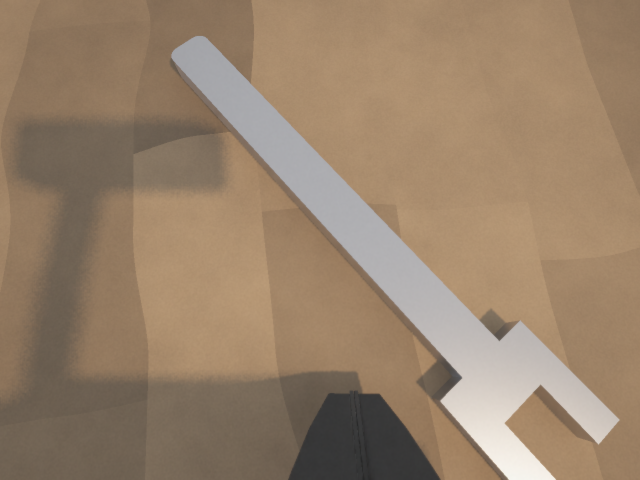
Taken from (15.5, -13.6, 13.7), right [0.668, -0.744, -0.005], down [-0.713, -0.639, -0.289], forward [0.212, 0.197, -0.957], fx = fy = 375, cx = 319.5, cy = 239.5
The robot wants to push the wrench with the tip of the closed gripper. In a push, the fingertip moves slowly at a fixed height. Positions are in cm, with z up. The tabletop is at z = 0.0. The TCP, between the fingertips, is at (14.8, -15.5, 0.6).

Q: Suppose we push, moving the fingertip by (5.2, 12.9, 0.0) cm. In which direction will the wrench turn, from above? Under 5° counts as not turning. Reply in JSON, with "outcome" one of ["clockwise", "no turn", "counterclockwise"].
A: {"outcome": "no turn"}
